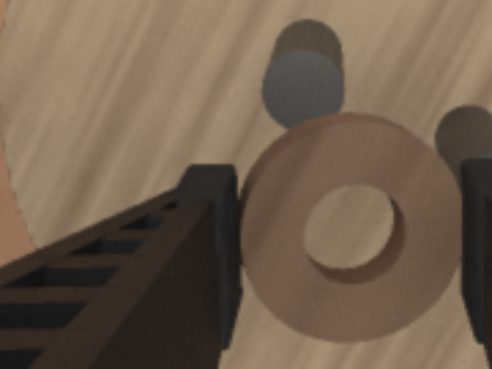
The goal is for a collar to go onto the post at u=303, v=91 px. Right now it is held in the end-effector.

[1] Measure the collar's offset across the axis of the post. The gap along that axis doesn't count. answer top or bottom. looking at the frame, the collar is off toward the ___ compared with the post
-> bottom
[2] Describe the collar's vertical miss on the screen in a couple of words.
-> Too far down
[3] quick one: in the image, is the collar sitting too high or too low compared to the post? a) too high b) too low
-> b
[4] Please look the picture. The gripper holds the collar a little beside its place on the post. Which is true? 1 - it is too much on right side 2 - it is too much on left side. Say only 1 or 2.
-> 1
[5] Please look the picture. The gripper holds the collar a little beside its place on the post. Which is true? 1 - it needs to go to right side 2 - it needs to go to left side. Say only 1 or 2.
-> 2
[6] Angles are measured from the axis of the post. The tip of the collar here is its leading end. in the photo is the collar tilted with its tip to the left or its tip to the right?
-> left
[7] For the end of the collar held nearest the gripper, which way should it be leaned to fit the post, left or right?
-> left
